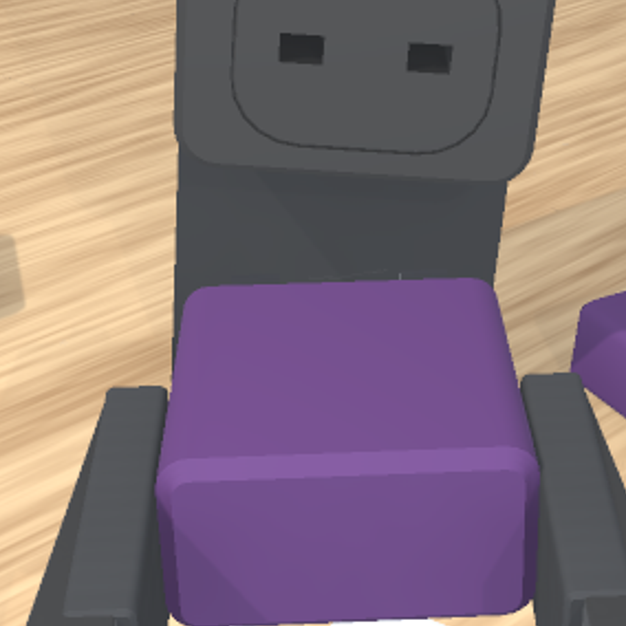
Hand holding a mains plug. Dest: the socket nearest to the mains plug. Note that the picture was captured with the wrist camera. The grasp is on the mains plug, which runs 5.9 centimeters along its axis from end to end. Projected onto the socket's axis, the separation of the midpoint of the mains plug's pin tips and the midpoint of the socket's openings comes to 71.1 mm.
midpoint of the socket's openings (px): (365, 53)
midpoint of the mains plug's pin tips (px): (339, 284)
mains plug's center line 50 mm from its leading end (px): (348, 496)
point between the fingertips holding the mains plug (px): (347, 449)
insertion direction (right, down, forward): [-0.06, -0.48, 0.88]
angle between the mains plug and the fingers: 5 degrees
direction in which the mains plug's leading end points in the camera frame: [-0.06, -0.43, 0.90]
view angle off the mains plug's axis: 26 degrees
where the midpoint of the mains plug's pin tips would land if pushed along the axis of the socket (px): (333, 83)
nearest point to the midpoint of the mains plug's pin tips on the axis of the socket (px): (381, 247)
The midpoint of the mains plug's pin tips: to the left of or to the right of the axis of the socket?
left
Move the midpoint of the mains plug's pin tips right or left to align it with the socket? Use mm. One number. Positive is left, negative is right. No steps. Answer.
-6
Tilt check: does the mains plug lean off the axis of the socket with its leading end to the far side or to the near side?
far side
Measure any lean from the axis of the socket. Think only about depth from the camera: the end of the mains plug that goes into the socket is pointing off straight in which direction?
Away from the camera
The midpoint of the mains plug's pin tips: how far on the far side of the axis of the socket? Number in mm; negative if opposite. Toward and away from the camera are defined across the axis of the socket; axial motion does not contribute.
5
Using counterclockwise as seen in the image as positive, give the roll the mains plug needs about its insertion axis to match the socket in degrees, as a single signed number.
-6
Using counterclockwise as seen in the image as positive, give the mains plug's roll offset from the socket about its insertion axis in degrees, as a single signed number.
6
